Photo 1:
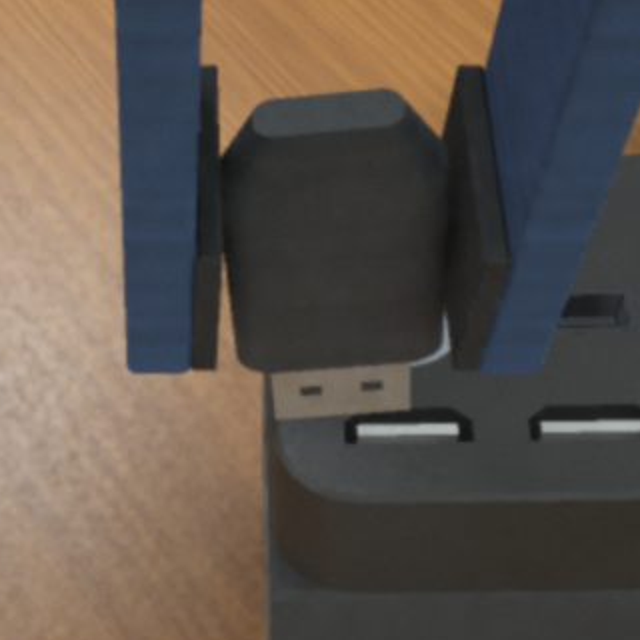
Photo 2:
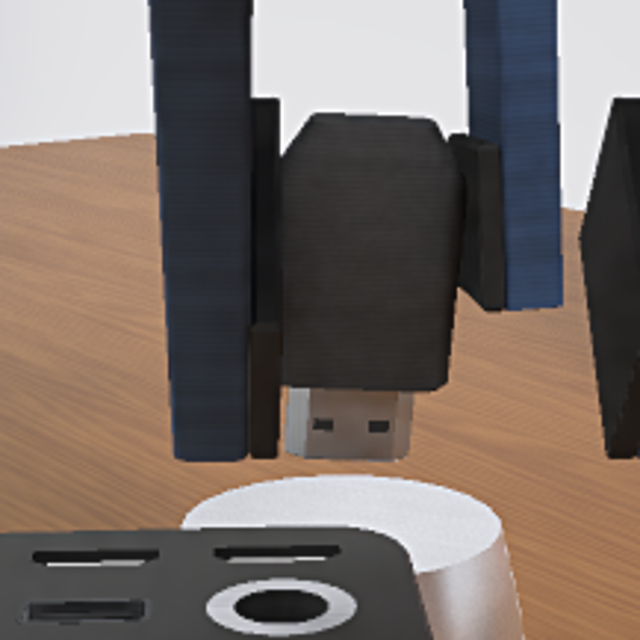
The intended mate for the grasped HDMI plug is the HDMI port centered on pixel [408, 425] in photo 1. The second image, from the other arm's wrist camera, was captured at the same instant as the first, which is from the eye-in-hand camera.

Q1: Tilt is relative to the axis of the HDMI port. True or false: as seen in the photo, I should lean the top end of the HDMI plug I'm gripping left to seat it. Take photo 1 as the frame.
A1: False
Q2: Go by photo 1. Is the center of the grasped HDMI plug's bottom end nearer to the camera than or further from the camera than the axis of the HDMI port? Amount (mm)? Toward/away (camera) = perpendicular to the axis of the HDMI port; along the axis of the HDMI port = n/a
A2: 5 mm nearer
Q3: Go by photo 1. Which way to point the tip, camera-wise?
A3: Away from the camera.
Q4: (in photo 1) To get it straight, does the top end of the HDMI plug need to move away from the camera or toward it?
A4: Toward
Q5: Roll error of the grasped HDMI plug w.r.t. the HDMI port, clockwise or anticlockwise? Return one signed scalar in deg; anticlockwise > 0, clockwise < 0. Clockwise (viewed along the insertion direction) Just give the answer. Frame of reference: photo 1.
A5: 1
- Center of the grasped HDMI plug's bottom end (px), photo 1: (341, 400)
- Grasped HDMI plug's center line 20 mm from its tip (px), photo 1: (334, 259)
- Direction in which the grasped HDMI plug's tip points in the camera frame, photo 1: [0.12, 0.62, 0.77]
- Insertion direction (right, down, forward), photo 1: [0.06, 0.56, 0.83]
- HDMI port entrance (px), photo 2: (277, 553)
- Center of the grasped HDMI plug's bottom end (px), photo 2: (346, 454)
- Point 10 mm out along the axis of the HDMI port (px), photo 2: (275, 468)
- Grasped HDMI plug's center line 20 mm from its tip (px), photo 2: (360, 281)
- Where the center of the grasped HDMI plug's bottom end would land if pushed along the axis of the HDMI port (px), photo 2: (346, 539)
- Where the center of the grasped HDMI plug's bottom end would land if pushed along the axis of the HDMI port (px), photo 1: (337, 456)
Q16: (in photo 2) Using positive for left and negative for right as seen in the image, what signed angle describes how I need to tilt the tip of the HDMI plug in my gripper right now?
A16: -4°
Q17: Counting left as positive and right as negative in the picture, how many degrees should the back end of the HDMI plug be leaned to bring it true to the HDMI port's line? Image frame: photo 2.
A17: 4°
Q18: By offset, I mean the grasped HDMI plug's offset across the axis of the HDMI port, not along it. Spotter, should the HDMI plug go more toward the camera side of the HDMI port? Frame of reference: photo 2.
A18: Yes
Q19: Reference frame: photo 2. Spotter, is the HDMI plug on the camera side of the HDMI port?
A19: No
